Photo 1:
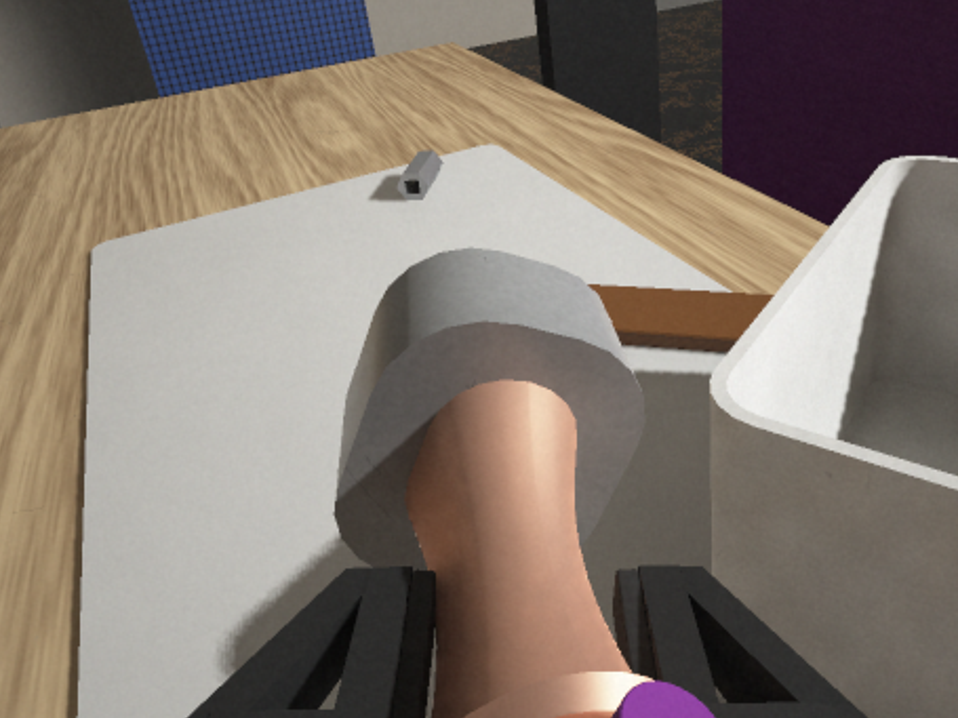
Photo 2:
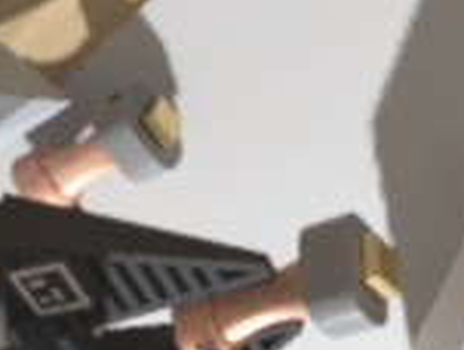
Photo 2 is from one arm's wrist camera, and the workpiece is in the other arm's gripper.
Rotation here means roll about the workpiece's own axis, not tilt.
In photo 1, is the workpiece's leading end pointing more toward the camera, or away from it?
Away
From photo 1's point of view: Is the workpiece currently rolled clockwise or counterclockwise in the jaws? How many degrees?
19° clockwise
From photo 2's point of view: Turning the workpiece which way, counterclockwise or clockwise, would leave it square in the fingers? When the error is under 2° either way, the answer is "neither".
Clockwise
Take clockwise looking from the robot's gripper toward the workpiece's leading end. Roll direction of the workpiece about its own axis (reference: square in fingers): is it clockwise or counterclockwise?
Clockwise
